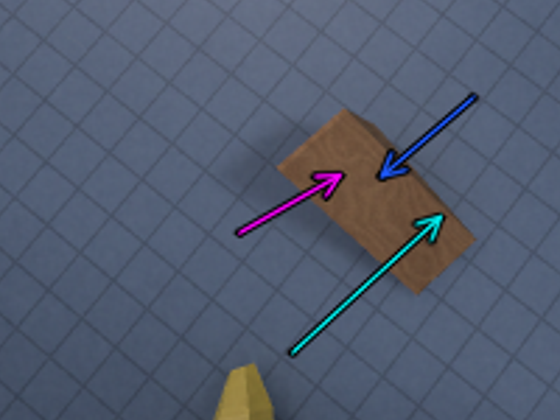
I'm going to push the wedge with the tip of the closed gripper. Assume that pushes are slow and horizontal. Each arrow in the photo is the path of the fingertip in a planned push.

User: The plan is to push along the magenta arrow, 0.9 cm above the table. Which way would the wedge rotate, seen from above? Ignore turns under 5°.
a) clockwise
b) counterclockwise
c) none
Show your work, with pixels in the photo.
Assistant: The push goes from (239, 233) to (339, 175).
In the photo, it goes mostly right.
The center of mass is at (371, 188). Projected to the push's height, it's at (376, 189).
The push's line passes above the center of mass.
Pushing right, above the center of mass, turns it clockwise.
Answer: a
